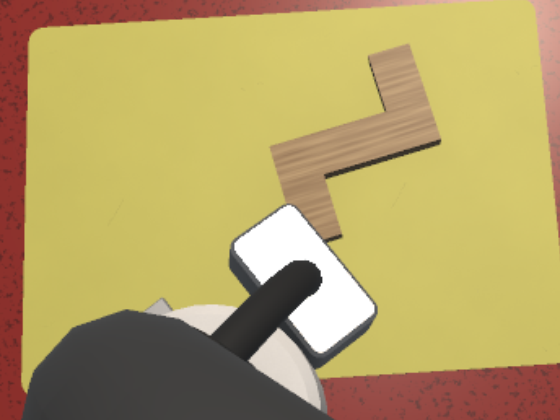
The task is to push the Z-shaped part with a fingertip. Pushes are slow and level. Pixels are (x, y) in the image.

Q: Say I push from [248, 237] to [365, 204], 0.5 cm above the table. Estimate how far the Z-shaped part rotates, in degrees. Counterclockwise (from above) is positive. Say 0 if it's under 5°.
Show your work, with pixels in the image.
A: In the image, it goes mostly right.
The center of mass is at [355, 145].
The push's line passes below the center of mass.
Pushing right, below the center of mass, turns it counterclockwise.
Answer: 25
